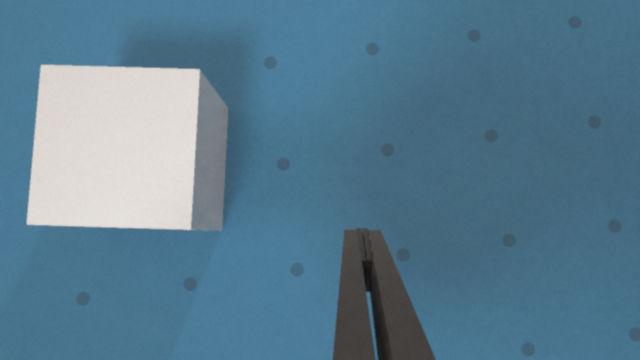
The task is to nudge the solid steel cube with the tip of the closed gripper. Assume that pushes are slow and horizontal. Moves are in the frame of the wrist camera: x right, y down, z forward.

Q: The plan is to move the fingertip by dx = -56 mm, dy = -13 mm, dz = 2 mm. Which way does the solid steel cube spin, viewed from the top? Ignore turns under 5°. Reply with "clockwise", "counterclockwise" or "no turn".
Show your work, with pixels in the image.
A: The push goes from (361, 242) to (141, 193).
In the image, it goes mostly left.
The center of mass is at (142, 157). Projected to the push's height, it's at (132, 153).
The push's line passes below the center of mass.
Pushing left, below the center of mass, turns it clockwise.
Answer: clockwise

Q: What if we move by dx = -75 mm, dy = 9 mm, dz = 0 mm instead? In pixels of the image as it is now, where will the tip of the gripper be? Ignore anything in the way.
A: (67, 276)

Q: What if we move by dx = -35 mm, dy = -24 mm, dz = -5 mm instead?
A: (221, 146)

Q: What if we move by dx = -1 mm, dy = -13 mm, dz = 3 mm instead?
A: (356, 191)
